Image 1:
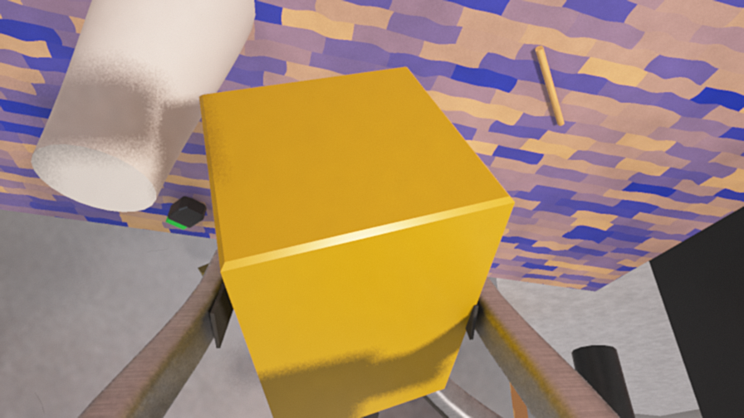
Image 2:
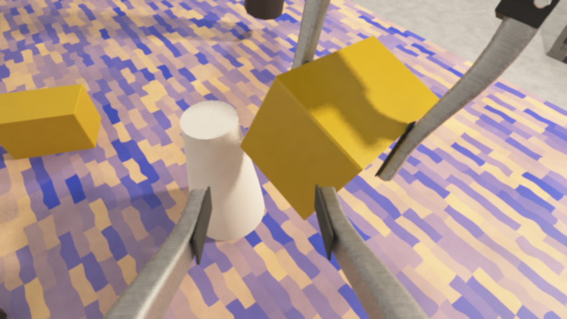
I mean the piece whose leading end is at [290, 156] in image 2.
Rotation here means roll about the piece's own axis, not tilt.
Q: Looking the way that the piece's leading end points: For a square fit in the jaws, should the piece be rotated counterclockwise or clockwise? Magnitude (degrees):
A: 16 degrees clockwise
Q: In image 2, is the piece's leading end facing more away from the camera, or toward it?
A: Toward
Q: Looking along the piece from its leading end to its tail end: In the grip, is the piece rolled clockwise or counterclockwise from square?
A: Clockwise
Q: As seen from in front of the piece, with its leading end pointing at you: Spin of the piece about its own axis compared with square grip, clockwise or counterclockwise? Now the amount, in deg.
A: 16 degrees clockwise
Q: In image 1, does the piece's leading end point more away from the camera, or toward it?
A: Away
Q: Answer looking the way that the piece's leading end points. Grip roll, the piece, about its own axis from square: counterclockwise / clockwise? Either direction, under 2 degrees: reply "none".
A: Counterclockwise
